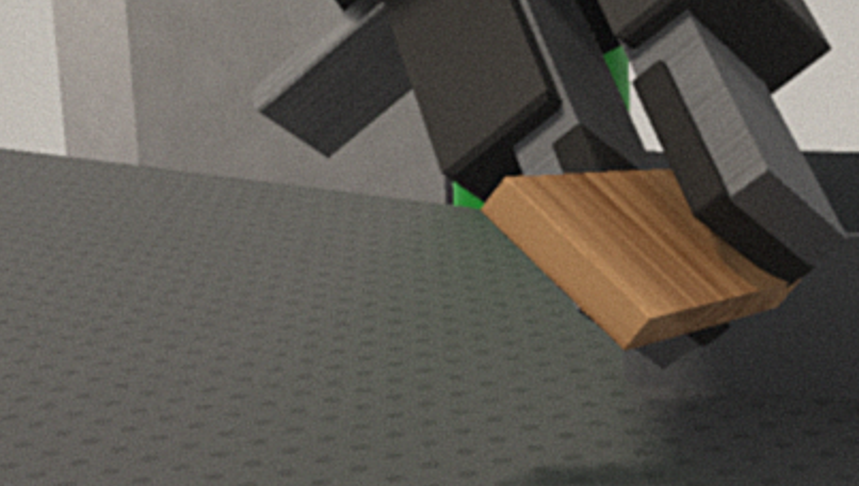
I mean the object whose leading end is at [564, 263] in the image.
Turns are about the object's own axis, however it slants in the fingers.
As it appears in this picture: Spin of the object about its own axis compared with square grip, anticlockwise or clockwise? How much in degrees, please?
anticlockwise, 13°
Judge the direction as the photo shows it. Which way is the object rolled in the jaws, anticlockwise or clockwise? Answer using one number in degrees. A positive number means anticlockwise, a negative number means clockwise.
13
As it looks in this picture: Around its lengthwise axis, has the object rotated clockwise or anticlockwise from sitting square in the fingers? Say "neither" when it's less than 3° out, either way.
anticlockwise
